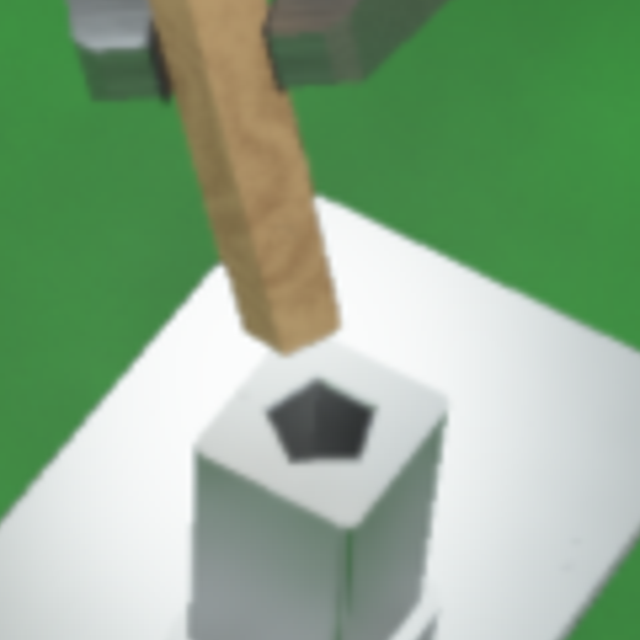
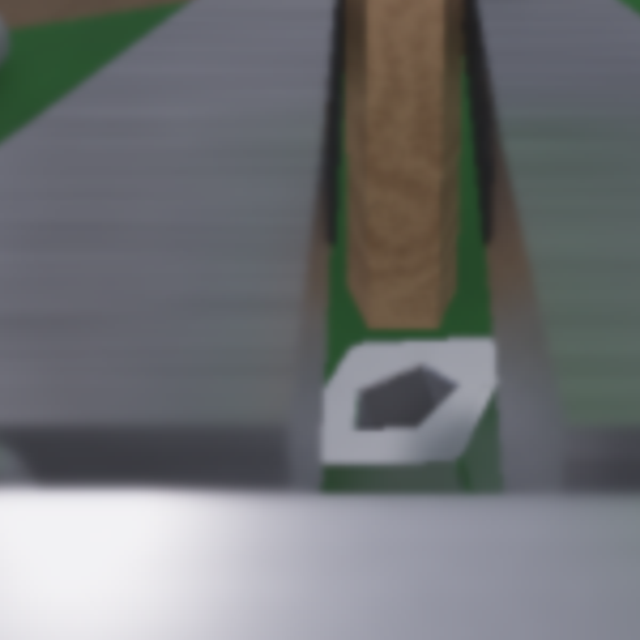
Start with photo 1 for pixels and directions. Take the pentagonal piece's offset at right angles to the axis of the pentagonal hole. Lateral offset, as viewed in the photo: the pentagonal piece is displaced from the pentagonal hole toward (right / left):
Left
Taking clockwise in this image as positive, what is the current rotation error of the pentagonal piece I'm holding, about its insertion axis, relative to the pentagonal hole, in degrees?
-20°
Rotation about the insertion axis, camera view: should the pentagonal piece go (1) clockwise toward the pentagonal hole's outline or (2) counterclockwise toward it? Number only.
1
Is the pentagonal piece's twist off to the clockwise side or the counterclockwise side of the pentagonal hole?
counterclockwise
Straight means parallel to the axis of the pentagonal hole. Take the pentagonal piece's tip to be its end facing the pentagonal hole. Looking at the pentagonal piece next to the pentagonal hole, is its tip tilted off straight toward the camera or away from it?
Its tip is tilted off toward the camera.
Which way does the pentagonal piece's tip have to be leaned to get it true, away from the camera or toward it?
Away
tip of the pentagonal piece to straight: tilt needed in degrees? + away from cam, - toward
+11°
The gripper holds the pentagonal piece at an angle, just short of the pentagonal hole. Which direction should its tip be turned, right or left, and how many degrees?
Left, 15 degrees
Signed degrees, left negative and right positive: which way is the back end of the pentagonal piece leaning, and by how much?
-15°
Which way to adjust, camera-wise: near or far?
Near.
